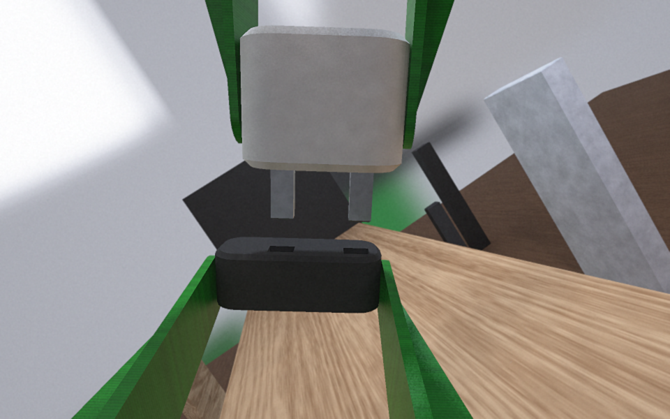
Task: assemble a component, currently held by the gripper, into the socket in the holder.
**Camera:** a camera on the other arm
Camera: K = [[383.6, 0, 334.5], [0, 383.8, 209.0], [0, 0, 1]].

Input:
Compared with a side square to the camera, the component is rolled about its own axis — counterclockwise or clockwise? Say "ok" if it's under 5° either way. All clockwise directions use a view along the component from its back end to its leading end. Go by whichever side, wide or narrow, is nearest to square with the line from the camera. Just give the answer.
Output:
ok

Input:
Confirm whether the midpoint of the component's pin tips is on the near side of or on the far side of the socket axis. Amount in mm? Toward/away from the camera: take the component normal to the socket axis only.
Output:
0.2 mm to the near side

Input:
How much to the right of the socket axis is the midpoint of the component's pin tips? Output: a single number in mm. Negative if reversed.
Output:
0.5

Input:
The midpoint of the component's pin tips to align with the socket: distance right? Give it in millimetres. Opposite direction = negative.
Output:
-0.5

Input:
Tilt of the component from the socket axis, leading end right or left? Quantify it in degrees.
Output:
0°

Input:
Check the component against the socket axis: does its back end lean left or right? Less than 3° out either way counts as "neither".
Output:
neither

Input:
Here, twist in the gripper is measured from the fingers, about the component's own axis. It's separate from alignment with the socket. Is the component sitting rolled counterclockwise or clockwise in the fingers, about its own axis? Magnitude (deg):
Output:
4° counterclockwise
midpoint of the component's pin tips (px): [321, 219]
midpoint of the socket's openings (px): [318, 250]
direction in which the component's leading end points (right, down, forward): [-0.03, 0.97, 0.23]
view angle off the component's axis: 75°
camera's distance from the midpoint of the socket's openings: 11.3 cm
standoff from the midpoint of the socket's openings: 9.4 mm
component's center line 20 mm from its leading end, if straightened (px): [322, 149]
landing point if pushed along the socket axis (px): [320, 250]
